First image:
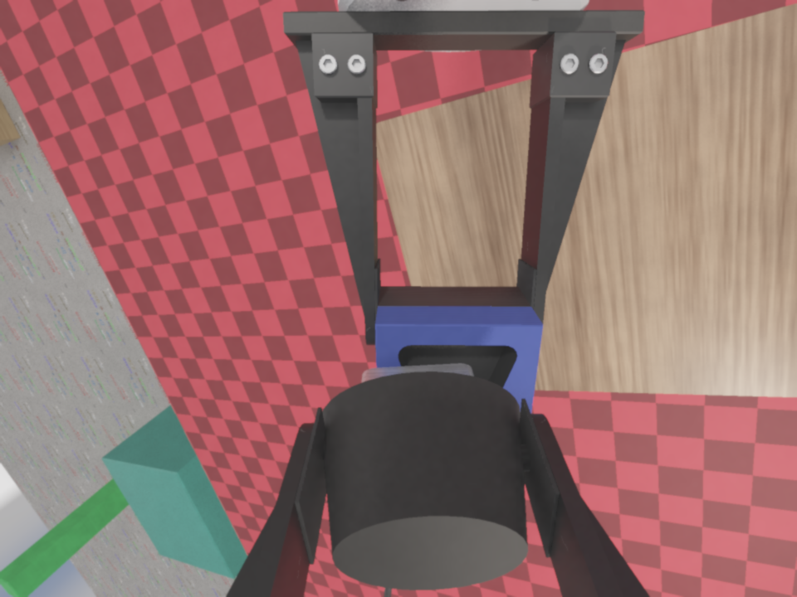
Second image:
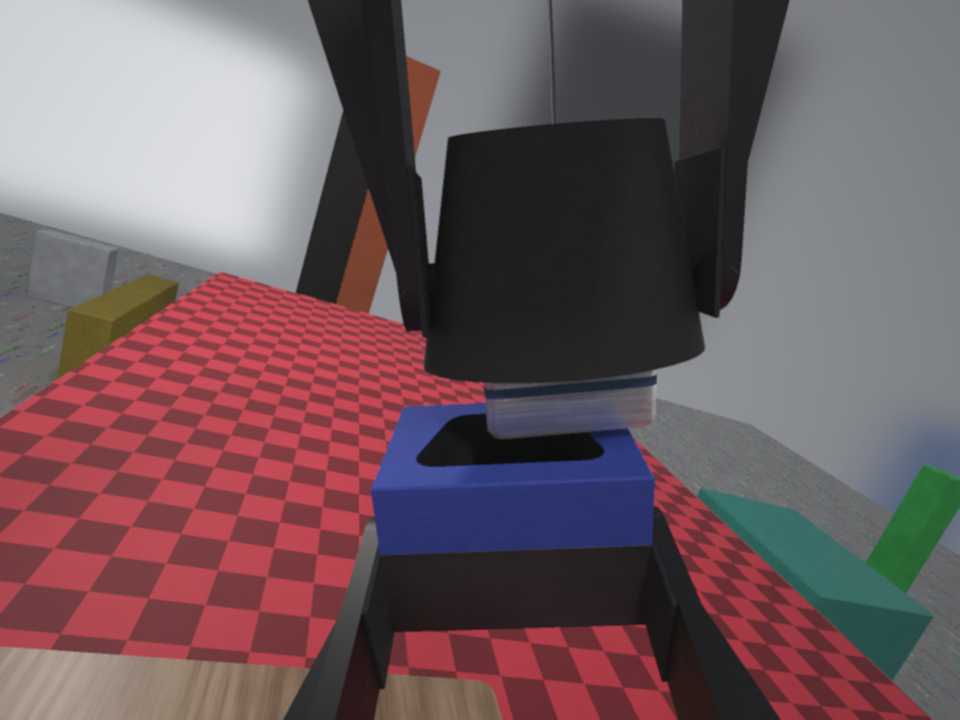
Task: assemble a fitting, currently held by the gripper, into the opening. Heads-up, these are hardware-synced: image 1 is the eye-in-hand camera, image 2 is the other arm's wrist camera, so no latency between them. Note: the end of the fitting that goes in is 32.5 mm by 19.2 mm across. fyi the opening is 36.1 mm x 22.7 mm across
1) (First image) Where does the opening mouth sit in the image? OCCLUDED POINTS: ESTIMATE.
[456, 377]
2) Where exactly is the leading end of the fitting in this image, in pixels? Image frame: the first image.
[418, 391]
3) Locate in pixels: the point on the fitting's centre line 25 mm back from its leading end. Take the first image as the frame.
[422, 448]
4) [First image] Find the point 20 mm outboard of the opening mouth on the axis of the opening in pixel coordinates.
[464, 418]
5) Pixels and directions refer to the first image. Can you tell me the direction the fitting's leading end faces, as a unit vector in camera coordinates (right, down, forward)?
[0.00, -0.39, 0.92]
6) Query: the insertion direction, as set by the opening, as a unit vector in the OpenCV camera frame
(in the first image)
[0.01, -0.38, 0.93]
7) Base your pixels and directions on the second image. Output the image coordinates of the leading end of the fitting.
[564, 413]
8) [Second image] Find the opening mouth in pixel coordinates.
[508, 435]
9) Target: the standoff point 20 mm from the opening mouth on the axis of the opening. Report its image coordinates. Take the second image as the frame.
[503, 342]
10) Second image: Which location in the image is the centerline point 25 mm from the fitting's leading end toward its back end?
[560, 294]
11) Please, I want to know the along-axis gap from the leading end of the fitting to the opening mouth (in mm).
2.9 mm
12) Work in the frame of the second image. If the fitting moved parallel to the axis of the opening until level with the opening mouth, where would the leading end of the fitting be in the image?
[564, 426]
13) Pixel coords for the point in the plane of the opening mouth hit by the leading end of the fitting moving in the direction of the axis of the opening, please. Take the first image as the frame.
[417, 386]
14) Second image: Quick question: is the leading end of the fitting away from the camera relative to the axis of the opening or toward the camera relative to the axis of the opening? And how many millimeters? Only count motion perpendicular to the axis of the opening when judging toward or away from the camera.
away, 3.8 mm
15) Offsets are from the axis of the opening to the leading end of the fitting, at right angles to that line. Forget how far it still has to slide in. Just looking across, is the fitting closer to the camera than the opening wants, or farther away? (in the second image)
farther away
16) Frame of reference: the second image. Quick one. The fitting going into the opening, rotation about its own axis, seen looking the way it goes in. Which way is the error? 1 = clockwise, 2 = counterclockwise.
2
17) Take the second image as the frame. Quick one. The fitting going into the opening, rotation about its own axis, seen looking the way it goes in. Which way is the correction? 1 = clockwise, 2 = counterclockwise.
1
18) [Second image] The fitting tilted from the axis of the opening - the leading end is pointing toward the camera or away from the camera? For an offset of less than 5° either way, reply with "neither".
neither
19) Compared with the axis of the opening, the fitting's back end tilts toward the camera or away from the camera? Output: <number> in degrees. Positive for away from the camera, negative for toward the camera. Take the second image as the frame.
+1
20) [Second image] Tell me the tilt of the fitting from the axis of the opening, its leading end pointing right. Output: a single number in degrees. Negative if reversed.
+1
